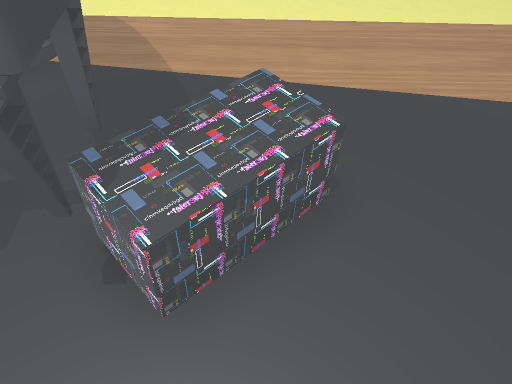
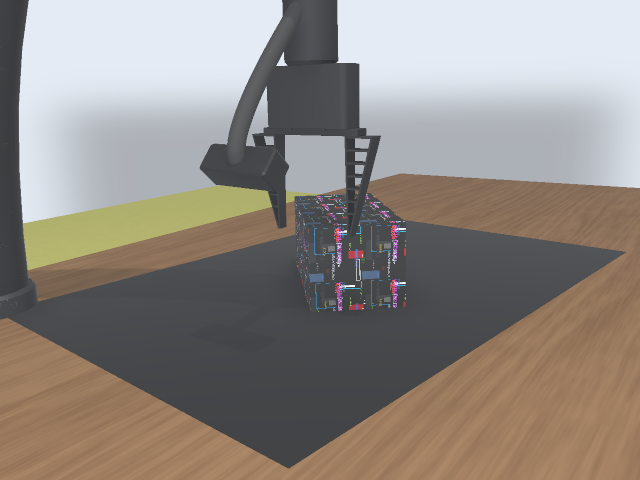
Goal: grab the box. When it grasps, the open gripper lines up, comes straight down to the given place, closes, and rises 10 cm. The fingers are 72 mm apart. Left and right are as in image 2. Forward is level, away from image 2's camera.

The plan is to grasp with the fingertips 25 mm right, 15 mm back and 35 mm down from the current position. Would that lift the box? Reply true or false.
false
